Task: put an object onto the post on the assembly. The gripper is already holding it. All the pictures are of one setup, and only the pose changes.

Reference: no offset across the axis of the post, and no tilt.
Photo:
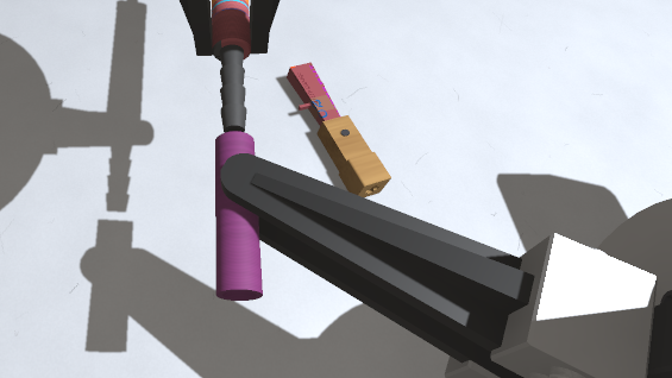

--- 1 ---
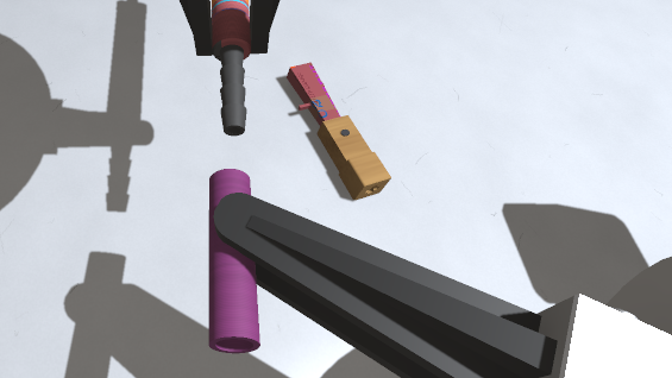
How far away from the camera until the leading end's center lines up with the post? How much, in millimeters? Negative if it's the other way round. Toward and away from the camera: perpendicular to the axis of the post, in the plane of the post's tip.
+0.3
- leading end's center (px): (229, 179)
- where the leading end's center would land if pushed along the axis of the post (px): (228, 130)

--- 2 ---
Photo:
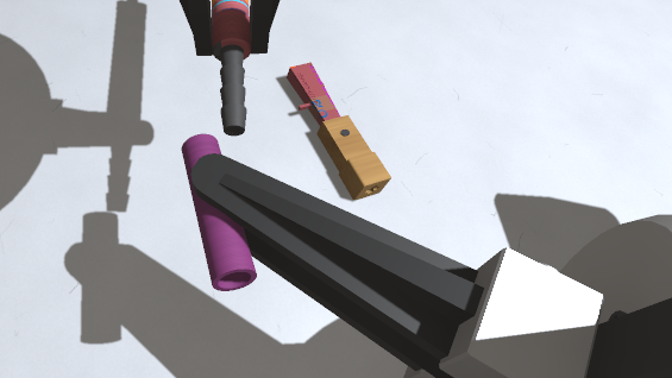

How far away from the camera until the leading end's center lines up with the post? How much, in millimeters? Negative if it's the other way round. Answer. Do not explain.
-5.5
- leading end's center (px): (199, 145)
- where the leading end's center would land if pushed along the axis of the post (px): (199, 140)

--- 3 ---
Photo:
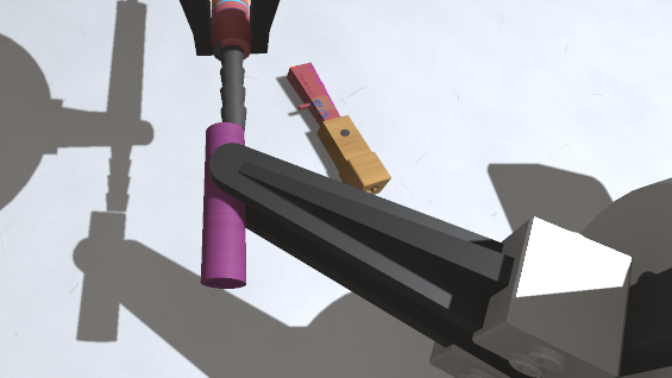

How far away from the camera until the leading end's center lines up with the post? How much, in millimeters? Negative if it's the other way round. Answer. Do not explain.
+0.4
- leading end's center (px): (225, 131)
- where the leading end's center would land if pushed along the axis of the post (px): (225, 130)

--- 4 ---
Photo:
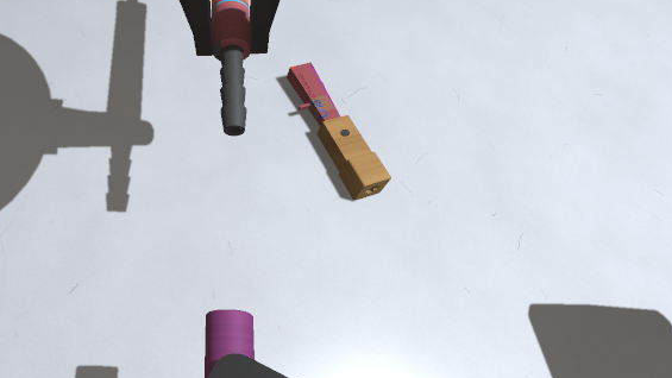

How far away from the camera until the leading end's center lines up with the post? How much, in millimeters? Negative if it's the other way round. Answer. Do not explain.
-0.2
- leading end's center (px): (229, 314)
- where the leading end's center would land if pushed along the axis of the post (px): (225, 131)

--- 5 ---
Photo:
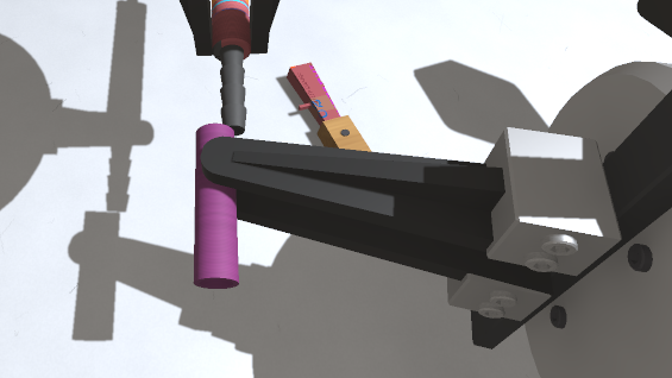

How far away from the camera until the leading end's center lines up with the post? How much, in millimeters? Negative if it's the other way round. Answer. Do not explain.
-0.3
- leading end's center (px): (215, 132)
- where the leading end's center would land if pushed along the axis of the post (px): (215, 131)

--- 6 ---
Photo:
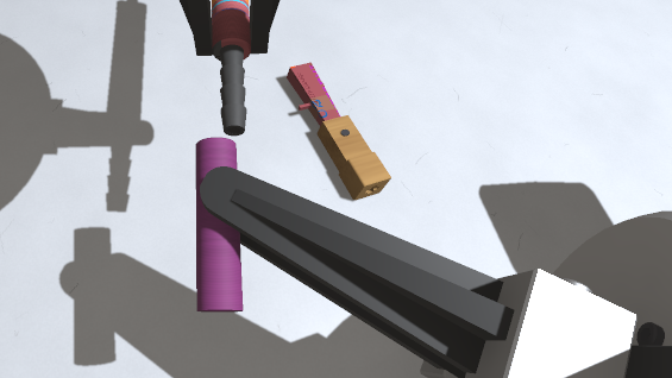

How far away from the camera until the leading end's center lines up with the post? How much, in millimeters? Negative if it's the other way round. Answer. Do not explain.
+4.5
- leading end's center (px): (215, 143)
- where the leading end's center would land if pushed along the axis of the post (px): (215, 122)

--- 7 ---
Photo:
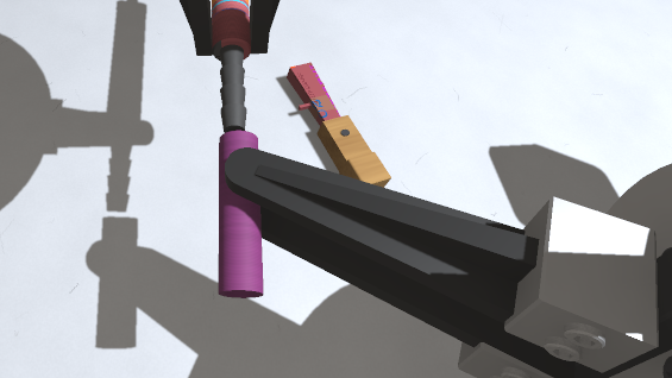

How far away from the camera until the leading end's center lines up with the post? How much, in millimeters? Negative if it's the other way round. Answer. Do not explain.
-0.7
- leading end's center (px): (238, 138)
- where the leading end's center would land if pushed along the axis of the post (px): (238, 132)
